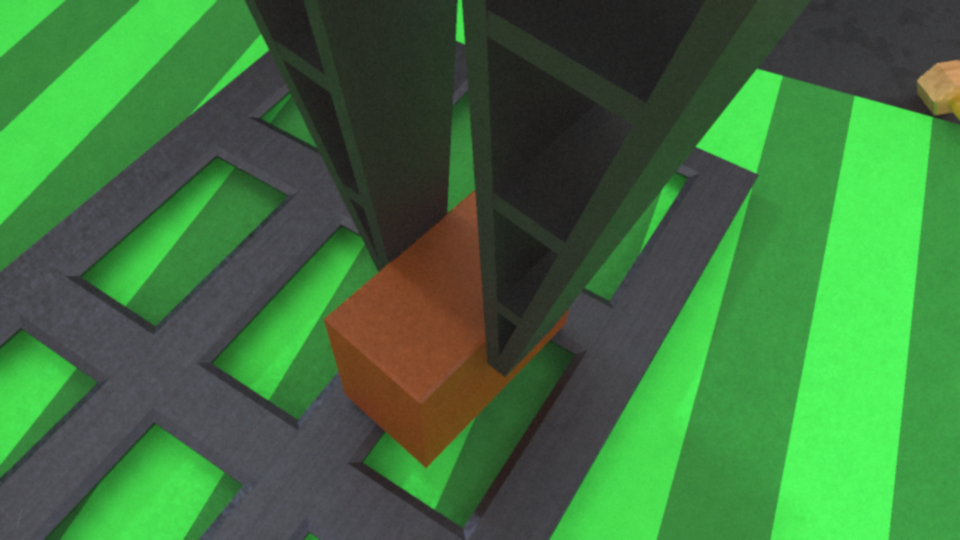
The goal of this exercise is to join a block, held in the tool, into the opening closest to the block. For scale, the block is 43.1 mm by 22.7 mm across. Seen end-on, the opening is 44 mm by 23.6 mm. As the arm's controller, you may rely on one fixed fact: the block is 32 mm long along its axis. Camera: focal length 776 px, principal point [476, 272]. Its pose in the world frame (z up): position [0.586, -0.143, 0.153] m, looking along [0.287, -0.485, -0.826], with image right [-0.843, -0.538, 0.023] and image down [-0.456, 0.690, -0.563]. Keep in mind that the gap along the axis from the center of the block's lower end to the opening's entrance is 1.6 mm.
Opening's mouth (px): [473, 403]
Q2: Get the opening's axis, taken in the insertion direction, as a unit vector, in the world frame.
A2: [0.00, 0.00, -1.00]
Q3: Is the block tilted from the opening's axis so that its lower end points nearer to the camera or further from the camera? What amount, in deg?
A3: Further, 1.5°
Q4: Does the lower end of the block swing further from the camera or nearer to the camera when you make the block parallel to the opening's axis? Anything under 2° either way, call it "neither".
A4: neither
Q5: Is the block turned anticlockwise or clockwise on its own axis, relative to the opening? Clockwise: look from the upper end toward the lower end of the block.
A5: Clockwise
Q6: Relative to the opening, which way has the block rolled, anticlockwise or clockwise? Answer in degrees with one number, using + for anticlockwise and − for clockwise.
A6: -9.3
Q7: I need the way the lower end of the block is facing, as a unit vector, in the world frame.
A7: [0.02, -0.02, -1.00]
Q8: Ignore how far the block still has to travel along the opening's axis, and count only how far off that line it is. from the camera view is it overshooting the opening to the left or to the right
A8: to the left
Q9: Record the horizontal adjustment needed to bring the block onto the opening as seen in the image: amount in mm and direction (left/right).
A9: 3.3 mm right
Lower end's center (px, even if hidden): [458, 359]
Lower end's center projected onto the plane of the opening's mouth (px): [458, 362]
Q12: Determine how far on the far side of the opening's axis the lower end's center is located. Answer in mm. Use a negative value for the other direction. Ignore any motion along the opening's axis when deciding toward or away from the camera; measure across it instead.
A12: 9.2
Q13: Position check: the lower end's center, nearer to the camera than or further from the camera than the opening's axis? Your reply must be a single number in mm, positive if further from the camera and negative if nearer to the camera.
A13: 9.2
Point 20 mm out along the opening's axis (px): [475, 357]
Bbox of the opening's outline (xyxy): [361, 300, 575, 526]
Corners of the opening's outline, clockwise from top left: [482, 300], [575, 351], [463, 526], [361, 460]
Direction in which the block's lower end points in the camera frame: [-0.03, 0.54, 0.84]
